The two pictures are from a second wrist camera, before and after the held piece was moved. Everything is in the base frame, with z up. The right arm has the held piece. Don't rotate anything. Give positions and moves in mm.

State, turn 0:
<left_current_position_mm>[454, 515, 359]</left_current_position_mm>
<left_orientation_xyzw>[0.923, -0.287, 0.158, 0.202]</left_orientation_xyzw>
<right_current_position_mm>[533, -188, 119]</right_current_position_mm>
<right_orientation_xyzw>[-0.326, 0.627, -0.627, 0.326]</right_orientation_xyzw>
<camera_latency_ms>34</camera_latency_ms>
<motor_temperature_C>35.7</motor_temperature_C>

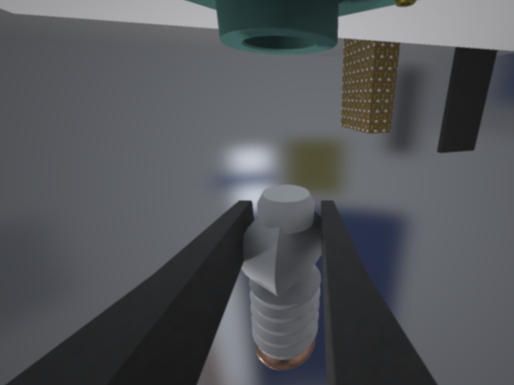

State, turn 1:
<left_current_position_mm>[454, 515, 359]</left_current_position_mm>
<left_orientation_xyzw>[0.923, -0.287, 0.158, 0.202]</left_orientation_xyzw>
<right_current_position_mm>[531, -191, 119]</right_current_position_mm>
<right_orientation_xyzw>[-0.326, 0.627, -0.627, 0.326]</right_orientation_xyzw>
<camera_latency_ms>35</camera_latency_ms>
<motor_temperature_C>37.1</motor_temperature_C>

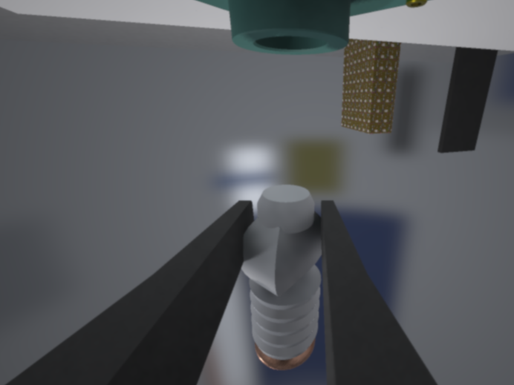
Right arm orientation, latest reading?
[-0.326, 0.627, -0.627, 0.326]
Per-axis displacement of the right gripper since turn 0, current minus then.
[-2, -3, 0]
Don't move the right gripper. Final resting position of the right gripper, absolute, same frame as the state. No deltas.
[531, -191, 119]
